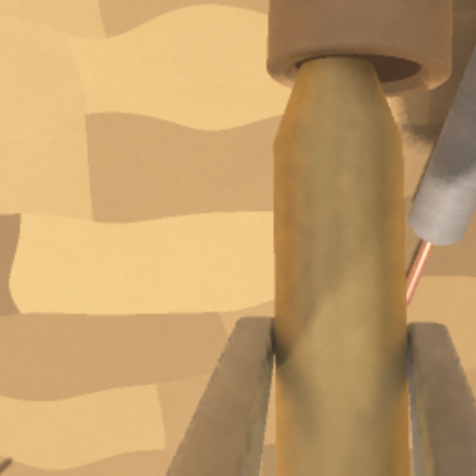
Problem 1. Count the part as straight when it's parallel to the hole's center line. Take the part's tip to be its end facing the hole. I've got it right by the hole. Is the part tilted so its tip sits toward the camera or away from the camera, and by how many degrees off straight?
Tip toward the camera, 2°

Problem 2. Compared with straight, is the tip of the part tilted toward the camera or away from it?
The tip is tilted 2° toward the camera.

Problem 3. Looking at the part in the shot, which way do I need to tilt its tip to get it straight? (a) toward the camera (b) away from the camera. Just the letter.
b

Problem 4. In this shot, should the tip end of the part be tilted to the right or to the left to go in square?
It should be tilted to the right.

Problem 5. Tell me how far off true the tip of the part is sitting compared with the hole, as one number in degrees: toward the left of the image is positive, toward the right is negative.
3°

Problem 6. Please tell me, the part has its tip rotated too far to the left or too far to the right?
Too far to the left.

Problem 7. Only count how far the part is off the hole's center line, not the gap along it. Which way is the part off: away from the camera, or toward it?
toward

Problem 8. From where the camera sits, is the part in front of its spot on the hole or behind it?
in front

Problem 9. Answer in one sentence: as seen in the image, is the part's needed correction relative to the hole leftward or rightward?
Its needed correction is rightward.

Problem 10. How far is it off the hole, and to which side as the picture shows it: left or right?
3 mm to the left
